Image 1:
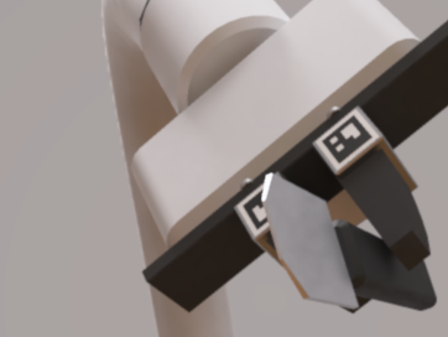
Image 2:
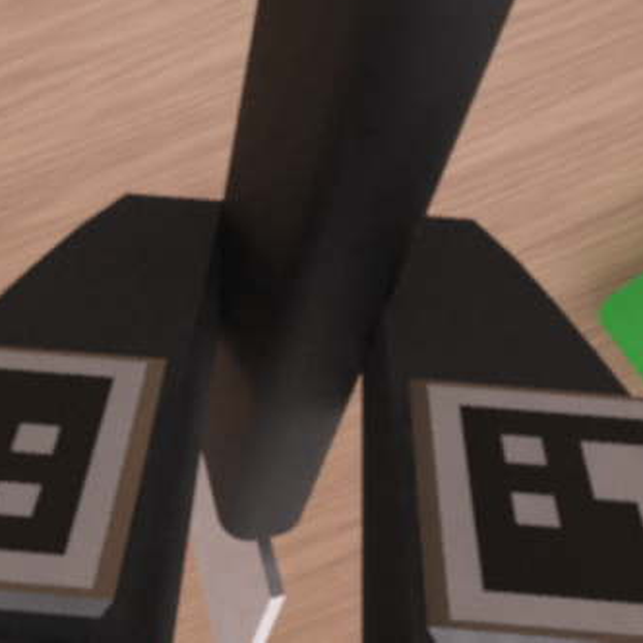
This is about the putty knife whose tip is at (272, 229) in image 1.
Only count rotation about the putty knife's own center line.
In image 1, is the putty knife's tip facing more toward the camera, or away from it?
toward
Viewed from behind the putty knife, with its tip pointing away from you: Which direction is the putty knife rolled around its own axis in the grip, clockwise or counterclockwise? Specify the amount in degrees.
19° counterclockwise
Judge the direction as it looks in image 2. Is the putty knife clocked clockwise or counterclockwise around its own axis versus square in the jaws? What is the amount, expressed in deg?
19° counterclockwise
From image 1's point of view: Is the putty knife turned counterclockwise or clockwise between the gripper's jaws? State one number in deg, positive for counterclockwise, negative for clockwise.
-19
